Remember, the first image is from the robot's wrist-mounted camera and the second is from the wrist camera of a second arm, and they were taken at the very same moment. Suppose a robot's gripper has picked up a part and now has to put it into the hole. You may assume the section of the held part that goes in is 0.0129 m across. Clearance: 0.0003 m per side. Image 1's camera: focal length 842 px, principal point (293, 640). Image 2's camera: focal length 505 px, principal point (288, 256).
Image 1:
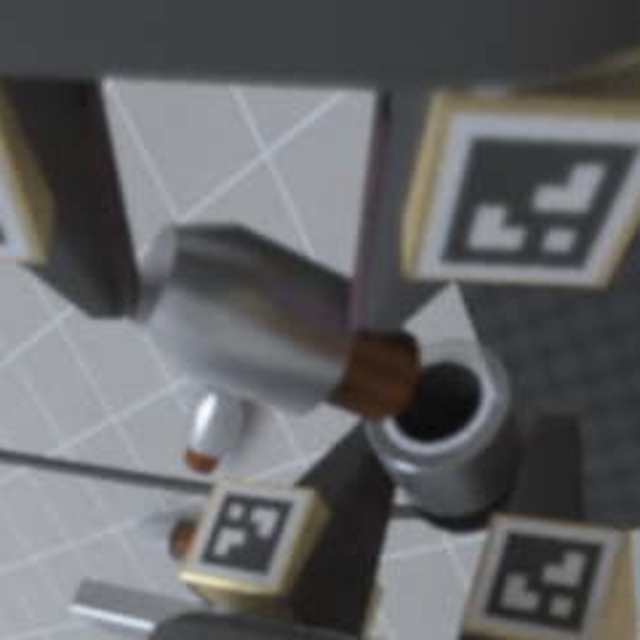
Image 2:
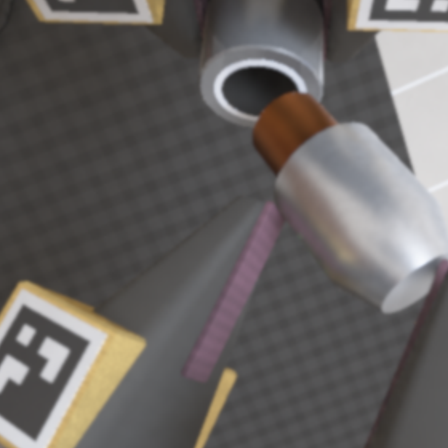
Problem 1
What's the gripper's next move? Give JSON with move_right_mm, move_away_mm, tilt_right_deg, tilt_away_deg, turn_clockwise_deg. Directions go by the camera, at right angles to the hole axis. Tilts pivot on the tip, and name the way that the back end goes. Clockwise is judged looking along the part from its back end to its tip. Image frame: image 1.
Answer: {"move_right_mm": 3.0, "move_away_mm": -1.9, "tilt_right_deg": 32, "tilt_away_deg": -13, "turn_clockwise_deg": 0}

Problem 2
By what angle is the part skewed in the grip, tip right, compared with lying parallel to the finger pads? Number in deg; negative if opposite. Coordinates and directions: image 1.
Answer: 59

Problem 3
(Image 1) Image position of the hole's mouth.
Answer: (436, 402)

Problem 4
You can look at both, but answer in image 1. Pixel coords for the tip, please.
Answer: (401, 382)

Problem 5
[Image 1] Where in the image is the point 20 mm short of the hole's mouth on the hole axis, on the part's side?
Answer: (395, 314)

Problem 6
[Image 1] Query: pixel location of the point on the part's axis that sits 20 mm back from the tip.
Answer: (278, 329)

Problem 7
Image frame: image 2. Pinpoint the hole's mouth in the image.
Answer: (260, 93)

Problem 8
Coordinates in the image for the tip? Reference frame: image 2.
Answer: (280, 118)

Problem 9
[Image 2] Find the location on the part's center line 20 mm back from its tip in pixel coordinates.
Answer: (347, 198)

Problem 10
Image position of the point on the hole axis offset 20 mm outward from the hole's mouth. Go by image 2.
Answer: (254, 196)

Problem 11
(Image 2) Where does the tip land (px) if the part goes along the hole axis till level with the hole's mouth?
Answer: (281, 92)

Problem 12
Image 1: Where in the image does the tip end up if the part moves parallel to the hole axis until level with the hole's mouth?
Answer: (412, 403)

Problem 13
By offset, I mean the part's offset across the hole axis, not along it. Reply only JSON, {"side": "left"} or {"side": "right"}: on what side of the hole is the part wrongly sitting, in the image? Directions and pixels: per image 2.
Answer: {"side": "right"}

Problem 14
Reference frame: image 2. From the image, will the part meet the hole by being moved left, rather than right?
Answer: Yes
